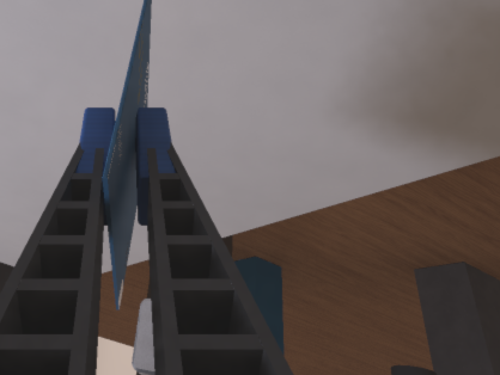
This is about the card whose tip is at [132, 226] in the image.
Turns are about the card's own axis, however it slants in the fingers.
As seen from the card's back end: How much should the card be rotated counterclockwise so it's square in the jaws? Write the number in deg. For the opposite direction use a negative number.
10
